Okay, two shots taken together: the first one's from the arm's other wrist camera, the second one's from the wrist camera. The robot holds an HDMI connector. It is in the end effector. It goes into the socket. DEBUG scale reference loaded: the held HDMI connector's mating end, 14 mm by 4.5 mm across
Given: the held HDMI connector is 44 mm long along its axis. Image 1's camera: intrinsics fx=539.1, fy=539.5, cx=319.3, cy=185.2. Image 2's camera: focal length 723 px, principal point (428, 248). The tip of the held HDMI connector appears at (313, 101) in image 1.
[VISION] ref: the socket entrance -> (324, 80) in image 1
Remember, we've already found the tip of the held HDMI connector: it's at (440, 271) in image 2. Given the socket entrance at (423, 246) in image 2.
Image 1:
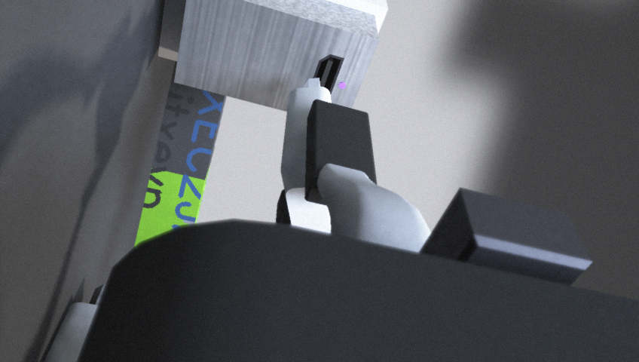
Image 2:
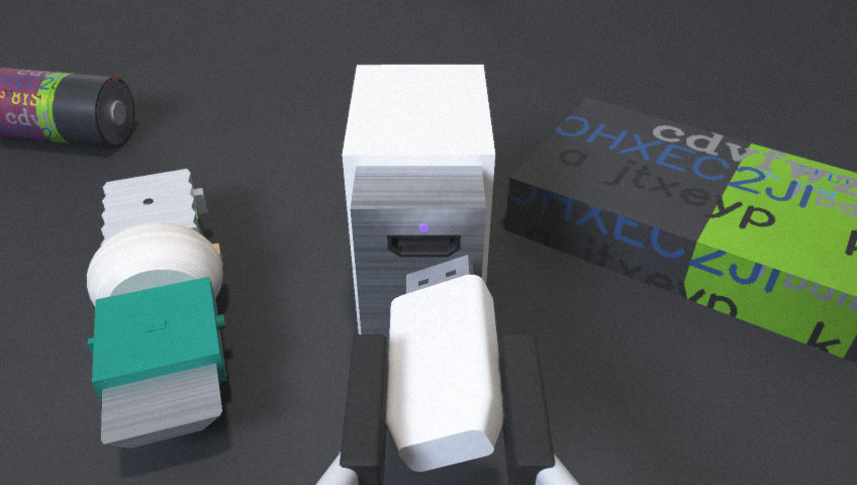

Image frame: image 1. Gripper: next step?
Roll the HDMI connector 23.5° clockwise, as seen from its rear end. Move the HDMI connector 2.8 mm right and 2.9 mm towards the camera. Then slide it straight in.
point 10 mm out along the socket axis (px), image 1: (324, 99)
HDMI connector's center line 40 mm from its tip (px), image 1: (309, 201)
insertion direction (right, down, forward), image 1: [0.00, -0.65, 0.76]
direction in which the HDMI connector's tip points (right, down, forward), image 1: [0.02, -0.65, 0.76]
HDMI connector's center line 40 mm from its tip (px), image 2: (445, 430)
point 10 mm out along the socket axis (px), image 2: (423, 277)
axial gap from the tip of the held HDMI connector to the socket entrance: 6.1 mm
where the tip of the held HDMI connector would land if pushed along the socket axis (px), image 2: (440, 252)
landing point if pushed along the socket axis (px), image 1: (314, 89)
